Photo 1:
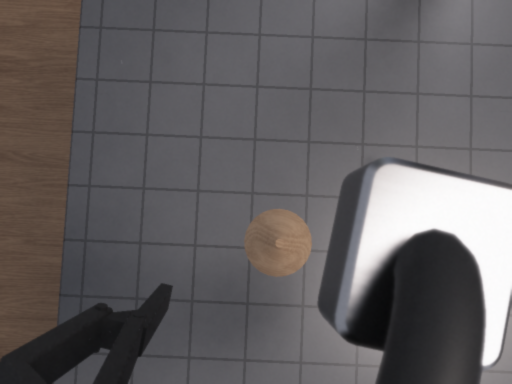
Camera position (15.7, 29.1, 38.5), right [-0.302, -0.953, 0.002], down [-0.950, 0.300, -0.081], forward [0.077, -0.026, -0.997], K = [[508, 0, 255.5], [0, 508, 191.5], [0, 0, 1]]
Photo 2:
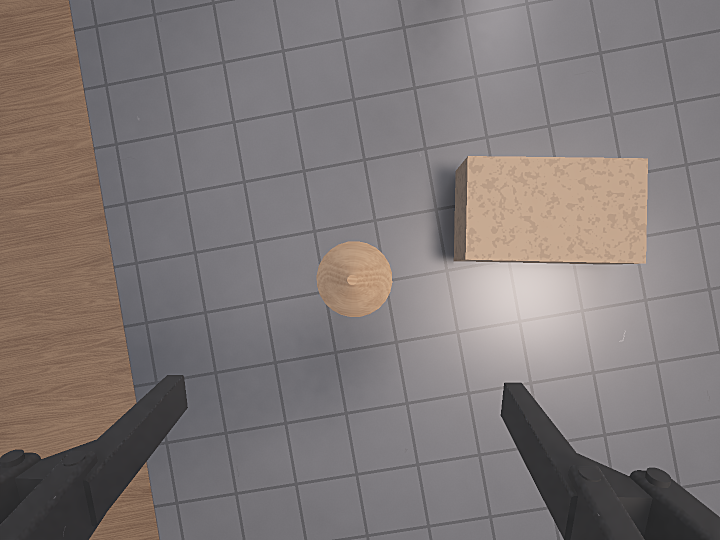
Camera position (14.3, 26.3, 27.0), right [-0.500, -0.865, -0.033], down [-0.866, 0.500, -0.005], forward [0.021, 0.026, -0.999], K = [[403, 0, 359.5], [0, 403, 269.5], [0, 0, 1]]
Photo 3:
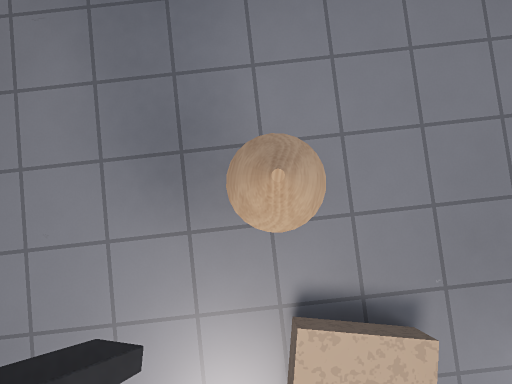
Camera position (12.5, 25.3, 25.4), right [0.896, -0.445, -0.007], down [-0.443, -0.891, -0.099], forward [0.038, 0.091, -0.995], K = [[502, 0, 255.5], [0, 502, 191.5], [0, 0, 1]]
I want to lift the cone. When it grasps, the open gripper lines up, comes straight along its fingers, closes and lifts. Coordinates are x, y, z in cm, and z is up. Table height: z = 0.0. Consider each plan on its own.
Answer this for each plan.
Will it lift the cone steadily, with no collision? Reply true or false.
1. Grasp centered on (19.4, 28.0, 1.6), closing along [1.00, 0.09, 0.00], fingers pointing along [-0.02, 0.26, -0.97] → false
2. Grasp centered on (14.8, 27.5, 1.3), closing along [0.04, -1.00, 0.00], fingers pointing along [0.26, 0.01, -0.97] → false
